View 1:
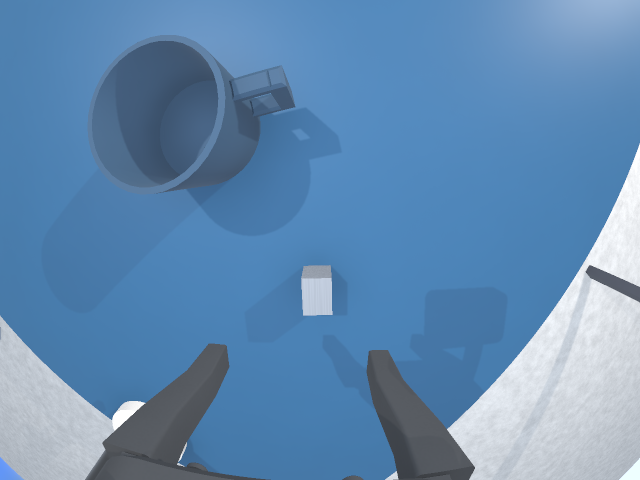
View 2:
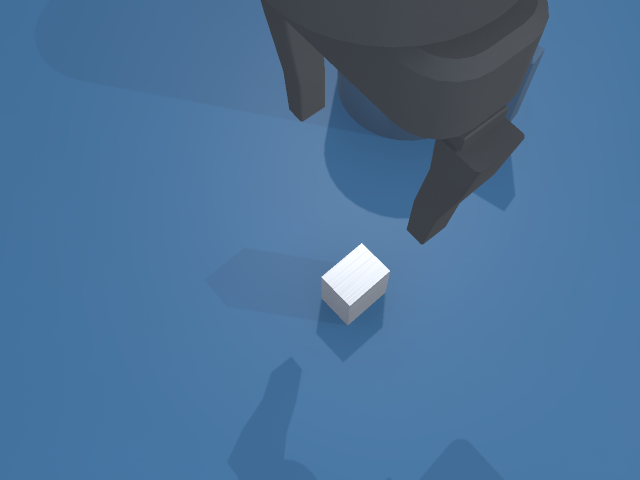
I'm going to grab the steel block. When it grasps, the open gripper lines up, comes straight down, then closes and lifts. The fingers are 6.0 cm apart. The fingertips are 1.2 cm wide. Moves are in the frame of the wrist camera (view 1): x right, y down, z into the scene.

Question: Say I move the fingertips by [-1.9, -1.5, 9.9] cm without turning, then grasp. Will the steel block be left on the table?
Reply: Yes

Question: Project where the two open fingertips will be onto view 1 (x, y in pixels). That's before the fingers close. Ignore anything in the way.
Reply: [240, 288] and [321, 291]

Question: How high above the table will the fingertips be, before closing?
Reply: 1.6 cm
